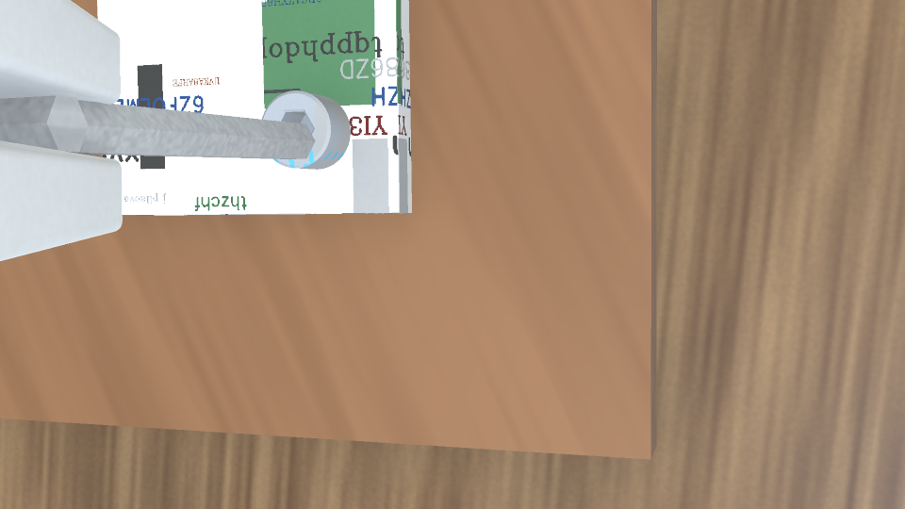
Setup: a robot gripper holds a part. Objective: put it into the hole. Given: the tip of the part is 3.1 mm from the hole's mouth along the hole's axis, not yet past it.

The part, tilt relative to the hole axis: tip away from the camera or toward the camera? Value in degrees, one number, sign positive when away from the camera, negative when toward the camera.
0

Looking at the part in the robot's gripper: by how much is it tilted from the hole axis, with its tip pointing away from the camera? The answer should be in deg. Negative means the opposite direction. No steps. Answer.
0

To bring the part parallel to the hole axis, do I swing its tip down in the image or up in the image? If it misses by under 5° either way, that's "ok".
ok

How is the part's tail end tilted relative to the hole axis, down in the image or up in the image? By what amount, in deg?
1° down

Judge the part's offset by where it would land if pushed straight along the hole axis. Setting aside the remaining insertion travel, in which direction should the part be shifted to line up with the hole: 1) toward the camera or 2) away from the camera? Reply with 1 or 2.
2

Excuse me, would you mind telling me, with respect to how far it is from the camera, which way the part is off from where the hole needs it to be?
Too near the camera
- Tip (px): (298, 141)
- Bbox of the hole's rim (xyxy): [276, 111, 311, 147]
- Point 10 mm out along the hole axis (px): (259, 124)
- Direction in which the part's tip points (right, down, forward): [0.29, -0.09, 0.95]
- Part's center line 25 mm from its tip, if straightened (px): (197, 129)
